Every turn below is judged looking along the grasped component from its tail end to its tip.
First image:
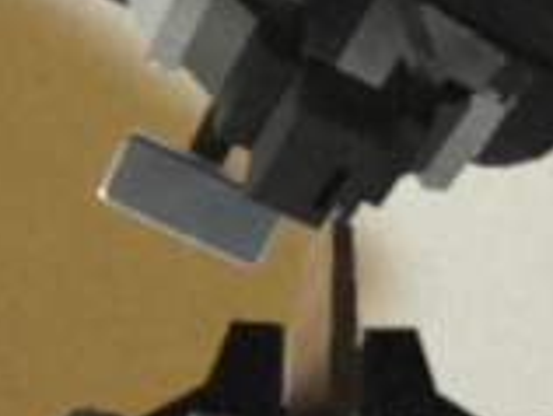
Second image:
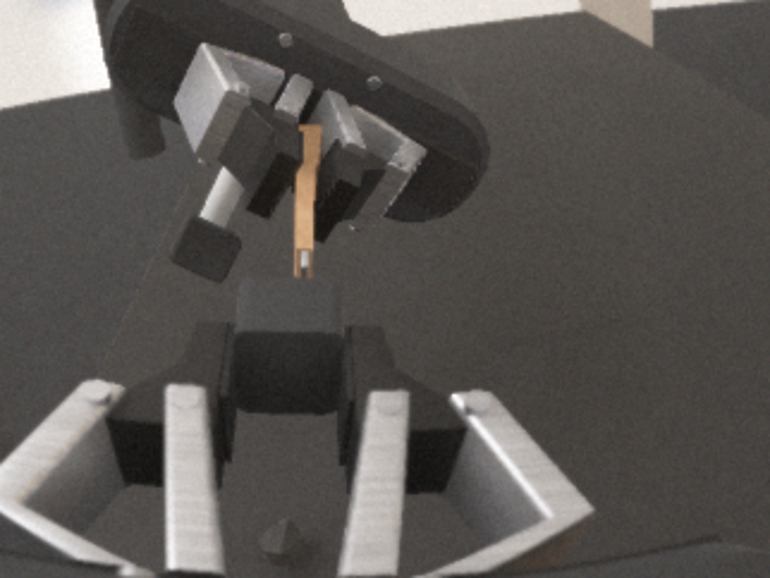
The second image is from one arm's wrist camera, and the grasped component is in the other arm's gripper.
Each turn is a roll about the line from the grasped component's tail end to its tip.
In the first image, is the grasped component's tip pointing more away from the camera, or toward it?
away
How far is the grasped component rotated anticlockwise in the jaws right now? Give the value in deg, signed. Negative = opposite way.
-26
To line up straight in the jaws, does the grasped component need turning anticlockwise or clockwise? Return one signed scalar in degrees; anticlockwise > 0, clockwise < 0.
26
